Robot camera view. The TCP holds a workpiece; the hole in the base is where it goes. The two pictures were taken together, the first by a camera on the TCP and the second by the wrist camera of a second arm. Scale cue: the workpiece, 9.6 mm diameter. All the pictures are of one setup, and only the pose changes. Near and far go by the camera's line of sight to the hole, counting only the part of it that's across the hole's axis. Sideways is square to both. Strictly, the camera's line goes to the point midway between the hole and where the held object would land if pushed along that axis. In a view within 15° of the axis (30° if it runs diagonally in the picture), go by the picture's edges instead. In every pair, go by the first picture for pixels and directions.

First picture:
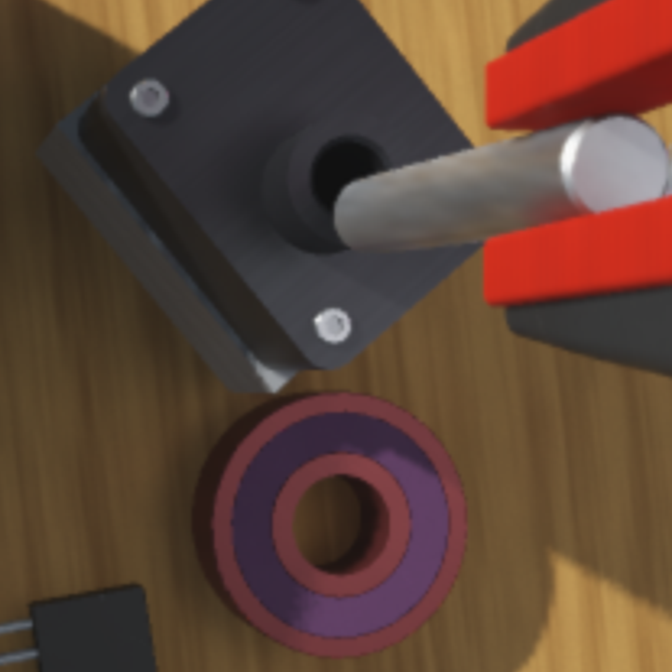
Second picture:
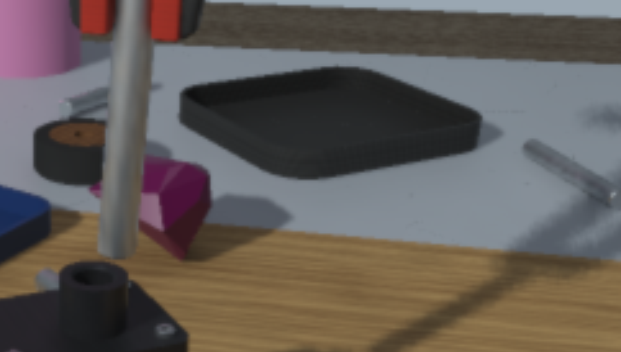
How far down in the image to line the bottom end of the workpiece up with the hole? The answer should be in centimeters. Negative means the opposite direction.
-0.52

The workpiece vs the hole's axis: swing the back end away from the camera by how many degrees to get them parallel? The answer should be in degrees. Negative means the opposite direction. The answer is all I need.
2
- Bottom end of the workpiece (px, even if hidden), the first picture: (369, 216)
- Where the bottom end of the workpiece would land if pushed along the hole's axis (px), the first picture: (351, 222)
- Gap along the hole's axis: 0.74 cm

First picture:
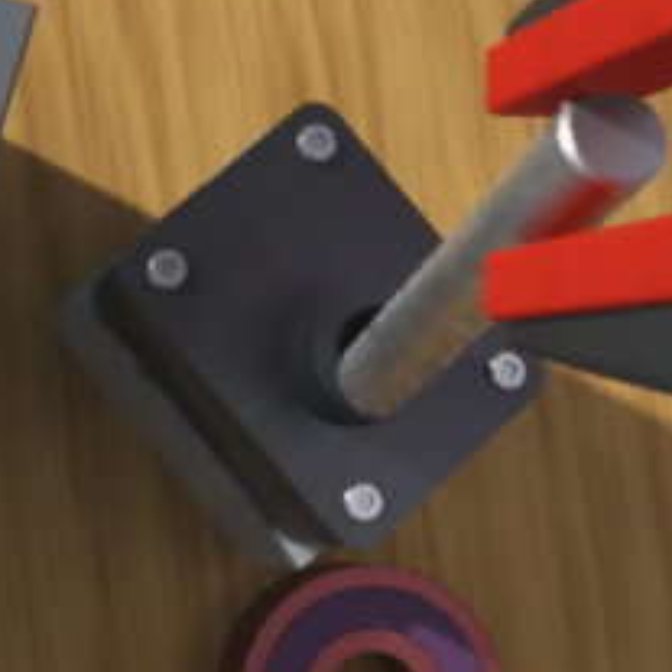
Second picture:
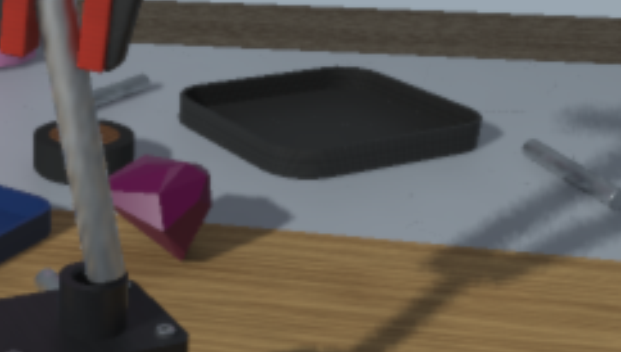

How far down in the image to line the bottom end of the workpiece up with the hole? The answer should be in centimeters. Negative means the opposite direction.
-0.31
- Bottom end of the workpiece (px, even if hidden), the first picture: (373, 379)
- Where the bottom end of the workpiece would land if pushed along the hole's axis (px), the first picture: (370, 380)
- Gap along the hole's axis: 0.10 cm

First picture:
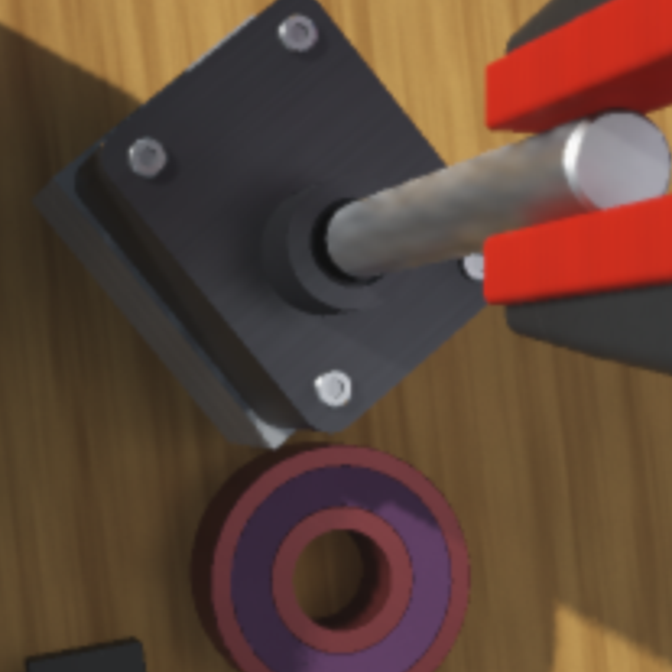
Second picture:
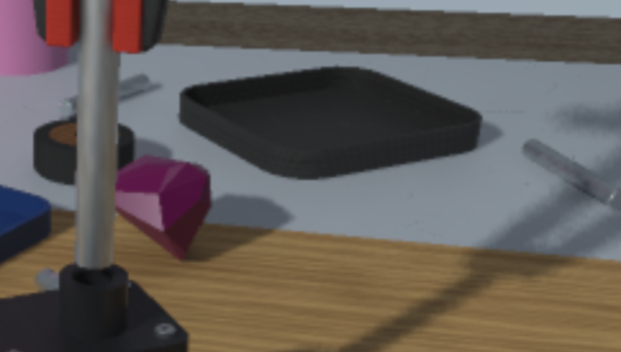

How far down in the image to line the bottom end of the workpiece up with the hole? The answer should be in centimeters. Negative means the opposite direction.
0.00

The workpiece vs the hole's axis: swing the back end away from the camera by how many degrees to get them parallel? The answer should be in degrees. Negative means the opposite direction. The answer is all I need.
0
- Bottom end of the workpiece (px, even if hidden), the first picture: (362, 239)
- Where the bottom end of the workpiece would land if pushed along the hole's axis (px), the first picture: (353, 242)
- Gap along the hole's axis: 0.35 cm

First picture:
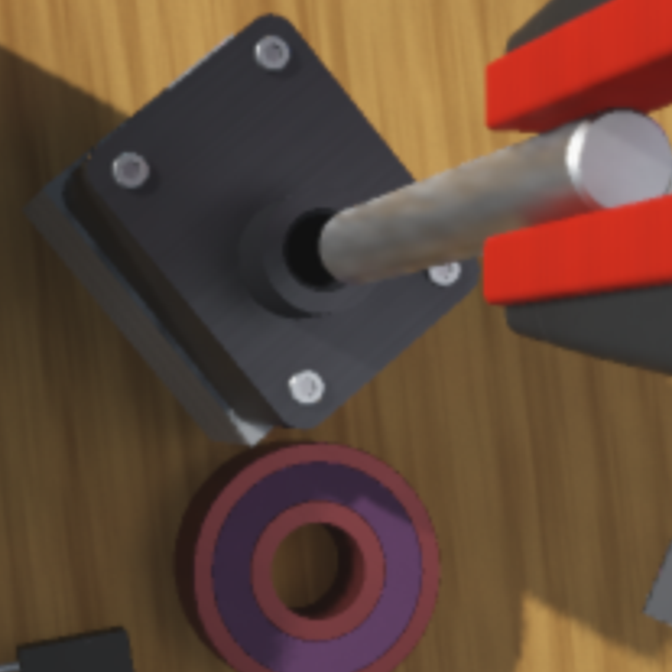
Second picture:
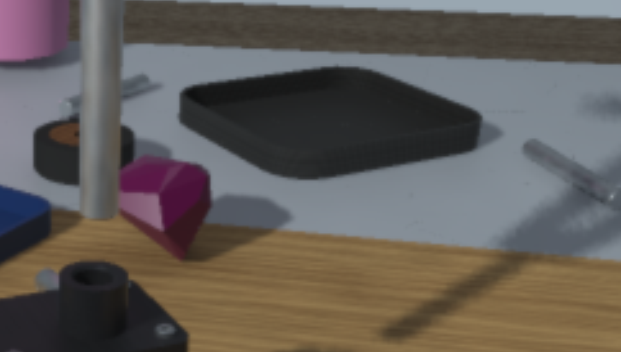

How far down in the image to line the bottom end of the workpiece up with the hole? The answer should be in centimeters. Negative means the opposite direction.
-0.09

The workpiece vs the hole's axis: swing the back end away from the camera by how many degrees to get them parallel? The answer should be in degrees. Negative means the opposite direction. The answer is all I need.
-1
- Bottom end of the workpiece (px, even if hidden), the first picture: (355, 247)
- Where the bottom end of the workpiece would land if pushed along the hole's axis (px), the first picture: (315, 259)
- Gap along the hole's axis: 1.72 cm
